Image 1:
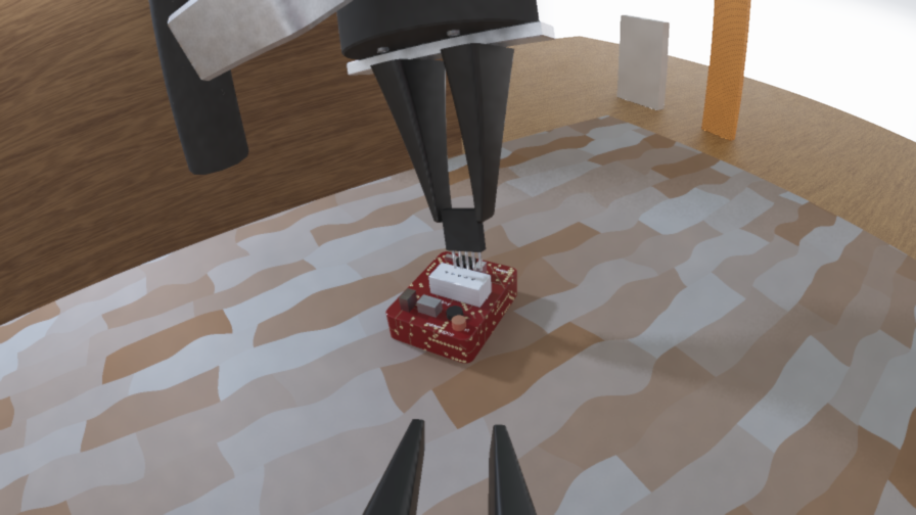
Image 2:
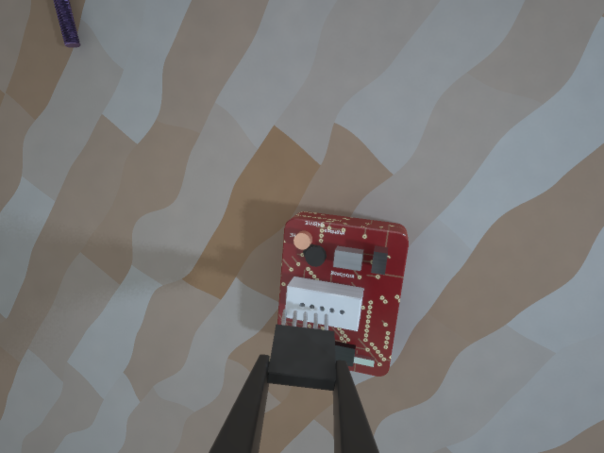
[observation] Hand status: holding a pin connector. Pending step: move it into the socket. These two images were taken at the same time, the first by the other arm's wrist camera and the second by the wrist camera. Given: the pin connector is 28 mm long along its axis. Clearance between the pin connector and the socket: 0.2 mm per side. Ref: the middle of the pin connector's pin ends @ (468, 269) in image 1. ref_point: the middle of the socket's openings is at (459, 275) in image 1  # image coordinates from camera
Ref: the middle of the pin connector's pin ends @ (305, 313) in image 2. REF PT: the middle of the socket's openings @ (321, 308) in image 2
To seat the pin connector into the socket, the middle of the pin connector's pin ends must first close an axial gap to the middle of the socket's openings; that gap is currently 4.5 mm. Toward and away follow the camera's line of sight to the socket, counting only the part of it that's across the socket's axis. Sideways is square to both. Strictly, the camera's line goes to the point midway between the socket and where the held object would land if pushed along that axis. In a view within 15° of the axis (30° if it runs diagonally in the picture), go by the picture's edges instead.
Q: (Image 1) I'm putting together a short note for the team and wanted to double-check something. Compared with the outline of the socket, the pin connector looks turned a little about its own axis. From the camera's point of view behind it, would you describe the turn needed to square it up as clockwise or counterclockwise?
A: Counterclockwise
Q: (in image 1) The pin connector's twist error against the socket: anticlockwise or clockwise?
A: The twist error is clockwise.
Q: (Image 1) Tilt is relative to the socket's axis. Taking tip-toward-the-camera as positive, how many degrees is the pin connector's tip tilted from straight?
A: 17.6 degrees
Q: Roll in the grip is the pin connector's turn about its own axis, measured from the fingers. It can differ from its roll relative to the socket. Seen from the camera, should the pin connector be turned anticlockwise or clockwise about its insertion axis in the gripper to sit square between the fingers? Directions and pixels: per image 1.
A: Anticlockwise
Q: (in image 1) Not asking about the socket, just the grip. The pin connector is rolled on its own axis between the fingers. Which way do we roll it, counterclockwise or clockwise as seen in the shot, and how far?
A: Counterclockwise, 3.4°
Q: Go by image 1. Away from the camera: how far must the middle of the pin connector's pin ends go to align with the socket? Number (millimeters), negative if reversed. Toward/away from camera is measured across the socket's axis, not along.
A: 2.0
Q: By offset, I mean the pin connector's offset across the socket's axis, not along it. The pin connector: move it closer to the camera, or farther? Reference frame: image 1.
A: Farther
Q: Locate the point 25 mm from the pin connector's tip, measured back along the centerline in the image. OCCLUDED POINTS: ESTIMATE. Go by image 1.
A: (461, 215)
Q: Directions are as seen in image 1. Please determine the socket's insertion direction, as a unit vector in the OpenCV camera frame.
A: [0.07, 0.82, 0.57]
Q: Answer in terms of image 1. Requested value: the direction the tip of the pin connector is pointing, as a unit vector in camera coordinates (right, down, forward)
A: [0.12, 0.95, 0.29]
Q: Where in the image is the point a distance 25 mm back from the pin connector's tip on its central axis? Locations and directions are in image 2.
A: (301, 372)
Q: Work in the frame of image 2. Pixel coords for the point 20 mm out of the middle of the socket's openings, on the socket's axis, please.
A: (309, 337)
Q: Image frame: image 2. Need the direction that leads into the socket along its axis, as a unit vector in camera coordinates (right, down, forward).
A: [0.23, -0.21, 0.95]
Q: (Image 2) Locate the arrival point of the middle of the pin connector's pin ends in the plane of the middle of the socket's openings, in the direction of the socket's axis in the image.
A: (308, 307)
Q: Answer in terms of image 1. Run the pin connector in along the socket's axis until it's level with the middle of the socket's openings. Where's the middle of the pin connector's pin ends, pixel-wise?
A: (468, 277)
